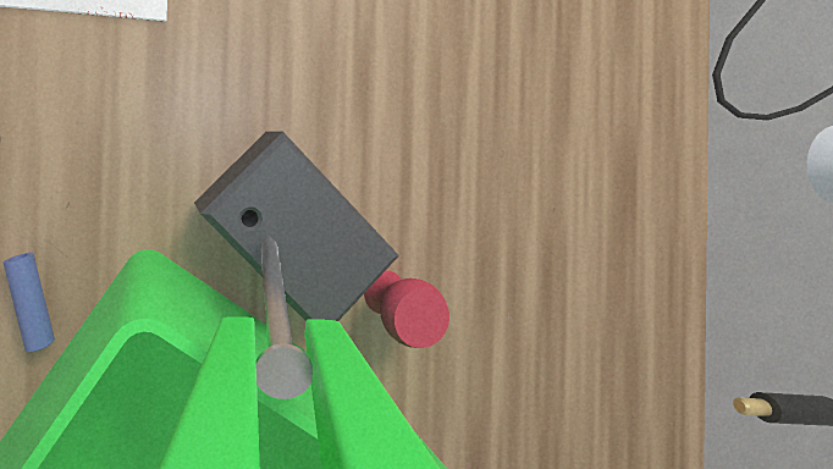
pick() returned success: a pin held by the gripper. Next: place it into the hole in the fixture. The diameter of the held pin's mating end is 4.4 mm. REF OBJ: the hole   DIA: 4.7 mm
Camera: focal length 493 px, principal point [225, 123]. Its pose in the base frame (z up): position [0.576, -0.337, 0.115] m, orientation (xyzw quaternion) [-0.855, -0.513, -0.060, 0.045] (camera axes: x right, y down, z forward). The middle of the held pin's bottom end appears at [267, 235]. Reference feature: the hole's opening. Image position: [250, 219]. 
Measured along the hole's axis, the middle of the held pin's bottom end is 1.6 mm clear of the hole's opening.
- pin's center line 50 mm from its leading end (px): [282, 360]
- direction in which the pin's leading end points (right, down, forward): [0.03, -0.20, 0.98]
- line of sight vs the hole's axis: 15.1°
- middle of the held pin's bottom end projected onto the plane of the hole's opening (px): [266, 234]
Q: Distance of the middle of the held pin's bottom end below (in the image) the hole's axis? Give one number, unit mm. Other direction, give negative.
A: 4
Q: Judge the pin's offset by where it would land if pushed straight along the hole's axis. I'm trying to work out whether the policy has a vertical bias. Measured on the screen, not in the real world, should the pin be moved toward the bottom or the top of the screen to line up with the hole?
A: Top
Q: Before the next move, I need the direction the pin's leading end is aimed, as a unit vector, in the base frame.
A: [-0.11, 0.26, -0.96]
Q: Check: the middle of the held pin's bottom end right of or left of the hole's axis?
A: right
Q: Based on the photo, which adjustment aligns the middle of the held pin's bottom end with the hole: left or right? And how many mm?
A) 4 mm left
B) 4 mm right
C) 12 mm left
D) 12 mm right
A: A
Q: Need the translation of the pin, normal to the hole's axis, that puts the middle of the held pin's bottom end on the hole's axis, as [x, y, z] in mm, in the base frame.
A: [-5.8, -1.8, 0.0]
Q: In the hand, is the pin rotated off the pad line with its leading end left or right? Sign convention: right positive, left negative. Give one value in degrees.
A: -0.2
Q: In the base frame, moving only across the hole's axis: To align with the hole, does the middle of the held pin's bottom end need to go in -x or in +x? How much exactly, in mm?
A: -x, 6 mm
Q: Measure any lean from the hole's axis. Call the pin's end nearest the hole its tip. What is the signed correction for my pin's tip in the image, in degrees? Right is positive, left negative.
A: -10.2°
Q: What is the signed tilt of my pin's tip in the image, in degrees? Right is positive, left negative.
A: 10.2°
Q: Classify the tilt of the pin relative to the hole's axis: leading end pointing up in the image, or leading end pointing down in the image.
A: up
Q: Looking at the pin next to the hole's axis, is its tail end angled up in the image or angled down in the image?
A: down
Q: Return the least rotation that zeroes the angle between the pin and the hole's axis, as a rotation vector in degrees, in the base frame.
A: [-15, -6, 0]
